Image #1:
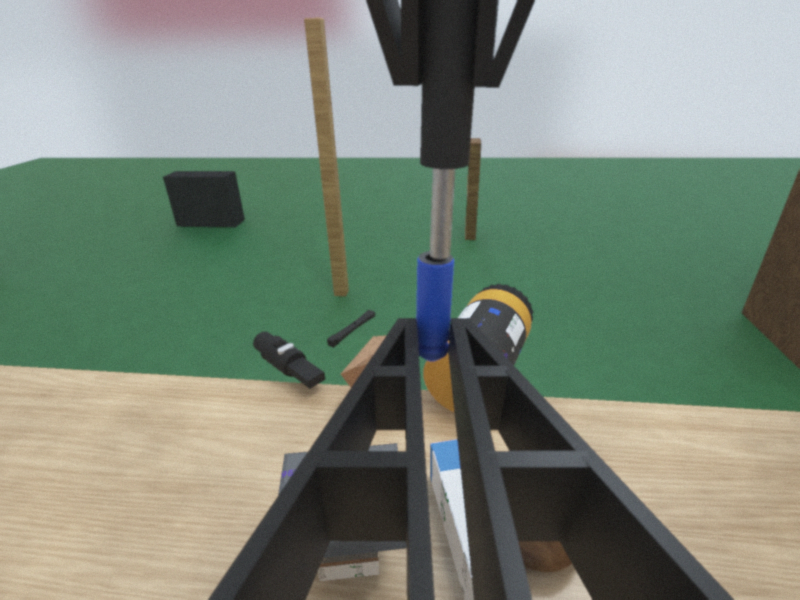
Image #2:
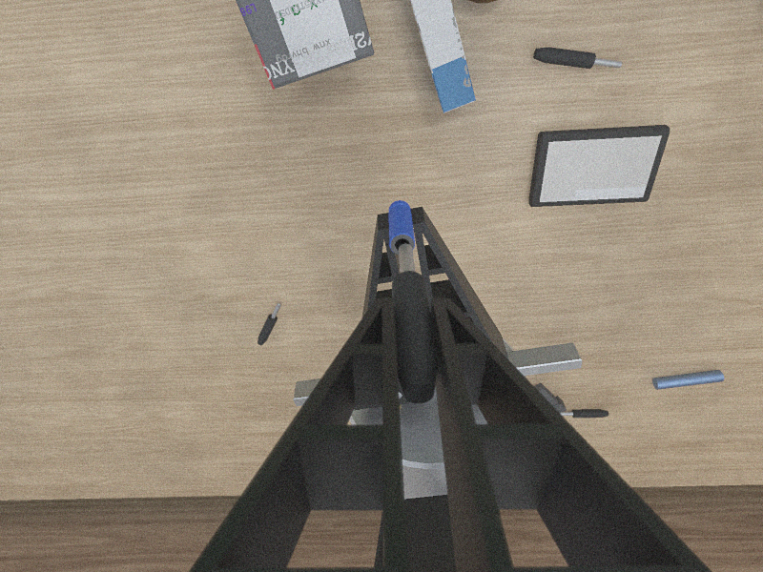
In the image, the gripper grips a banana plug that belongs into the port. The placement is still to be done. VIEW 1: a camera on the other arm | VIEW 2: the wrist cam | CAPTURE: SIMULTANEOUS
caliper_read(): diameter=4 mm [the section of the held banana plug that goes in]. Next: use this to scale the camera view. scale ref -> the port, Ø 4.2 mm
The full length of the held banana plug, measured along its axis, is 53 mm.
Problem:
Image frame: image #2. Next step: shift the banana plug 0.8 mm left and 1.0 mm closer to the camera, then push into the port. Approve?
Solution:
Yes. It's already straight, so go ahead.
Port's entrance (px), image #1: (435, 257)
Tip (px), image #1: (439, 257)
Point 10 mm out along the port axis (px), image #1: (437, 208)
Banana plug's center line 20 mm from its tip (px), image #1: (444, 151)
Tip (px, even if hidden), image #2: (405, 248)
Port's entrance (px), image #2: (402, 244)
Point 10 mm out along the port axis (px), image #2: (403, 263)
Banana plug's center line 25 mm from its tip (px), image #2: (410, 302)
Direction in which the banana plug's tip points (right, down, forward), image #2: [0.00, -0.58, 0.82]
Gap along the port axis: 0.6 mm
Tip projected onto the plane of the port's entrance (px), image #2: (405, 247)
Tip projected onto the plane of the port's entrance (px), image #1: (439, 260)
